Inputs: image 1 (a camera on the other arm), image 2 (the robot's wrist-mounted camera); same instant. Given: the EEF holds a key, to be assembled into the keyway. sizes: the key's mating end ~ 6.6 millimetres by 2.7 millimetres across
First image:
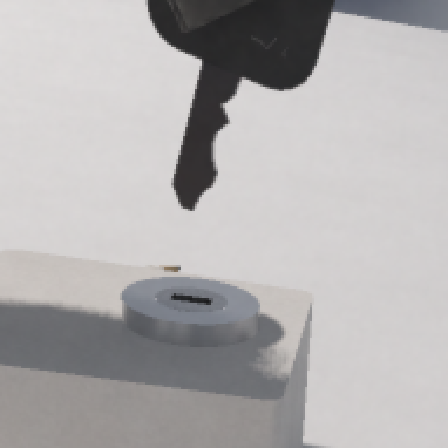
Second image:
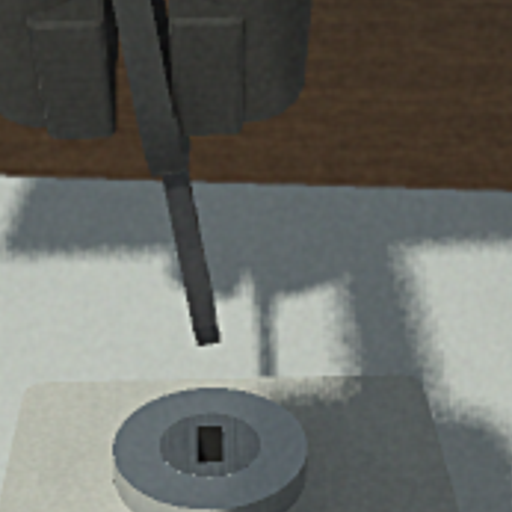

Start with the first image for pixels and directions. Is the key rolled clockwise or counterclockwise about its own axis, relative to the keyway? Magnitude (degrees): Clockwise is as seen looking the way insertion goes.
counterclockwise, 1 degree
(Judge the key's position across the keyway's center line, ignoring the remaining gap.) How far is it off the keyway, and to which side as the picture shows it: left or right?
0.7 mm to the left
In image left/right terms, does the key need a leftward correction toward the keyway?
No
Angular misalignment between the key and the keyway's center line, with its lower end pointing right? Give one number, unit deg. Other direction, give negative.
-15
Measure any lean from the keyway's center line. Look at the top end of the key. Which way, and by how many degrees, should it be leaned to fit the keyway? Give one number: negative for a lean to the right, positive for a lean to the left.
+15°
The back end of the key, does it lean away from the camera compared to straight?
Yes
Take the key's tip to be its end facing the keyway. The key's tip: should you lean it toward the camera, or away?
away
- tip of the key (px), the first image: (187, 208)
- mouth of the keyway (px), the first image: (191, 299)
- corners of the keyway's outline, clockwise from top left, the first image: (173, 293), (213, 299), (210, 305), (169, 299)
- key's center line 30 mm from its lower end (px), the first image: (237, 16)
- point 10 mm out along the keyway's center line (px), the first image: (191, 242)
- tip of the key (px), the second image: (209, 341)
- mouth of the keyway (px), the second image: (209, 444)
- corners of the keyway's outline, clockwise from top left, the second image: (196, 426), (222, 426), (223, 462), (196, 462)
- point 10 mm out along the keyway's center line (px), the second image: (208, 377)
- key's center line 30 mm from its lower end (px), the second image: (159, 92)
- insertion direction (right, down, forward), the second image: [0.02, 0.89, 0.45]
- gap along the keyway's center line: 15.5 mm
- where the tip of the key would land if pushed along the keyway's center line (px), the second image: (211, 447)
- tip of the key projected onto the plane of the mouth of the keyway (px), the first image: (187, 299)
